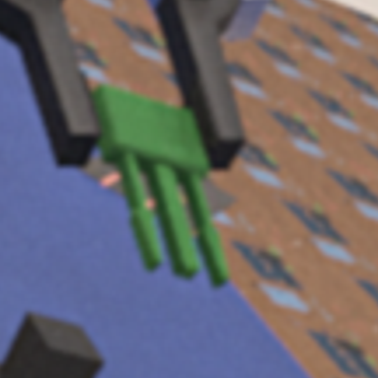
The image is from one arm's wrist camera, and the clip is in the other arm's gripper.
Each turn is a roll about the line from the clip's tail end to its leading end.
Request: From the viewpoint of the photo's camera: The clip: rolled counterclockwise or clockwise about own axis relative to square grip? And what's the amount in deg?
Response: Clockwise, 18°
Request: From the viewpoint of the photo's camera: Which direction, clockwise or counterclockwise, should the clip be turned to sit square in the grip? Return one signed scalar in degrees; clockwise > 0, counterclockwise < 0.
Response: -18
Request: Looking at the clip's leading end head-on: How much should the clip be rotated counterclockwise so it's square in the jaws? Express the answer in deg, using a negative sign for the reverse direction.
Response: +18
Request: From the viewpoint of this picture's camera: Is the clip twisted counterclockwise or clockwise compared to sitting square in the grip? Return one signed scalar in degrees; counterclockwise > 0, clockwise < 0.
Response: -18
